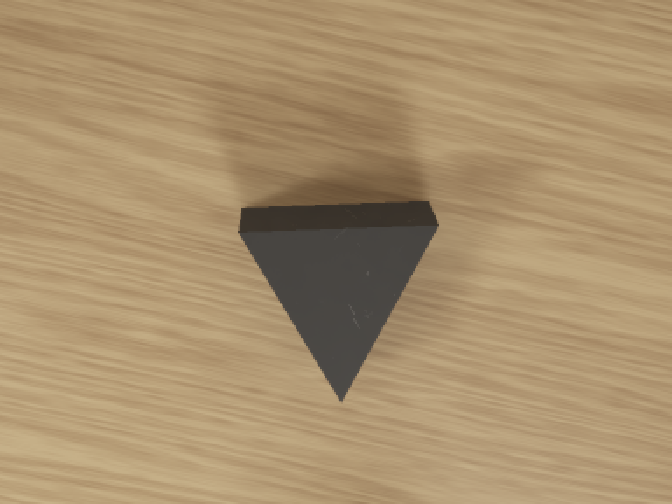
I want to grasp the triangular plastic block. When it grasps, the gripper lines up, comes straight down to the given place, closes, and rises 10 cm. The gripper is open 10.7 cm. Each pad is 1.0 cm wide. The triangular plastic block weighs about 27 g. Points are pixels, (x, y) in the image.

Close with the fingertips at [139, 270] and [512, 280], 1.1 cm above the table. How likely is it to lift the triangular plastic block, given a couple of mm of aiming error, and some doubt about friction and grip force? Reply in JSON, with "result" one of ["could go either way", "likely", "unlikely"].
{"result": "could go either way"}
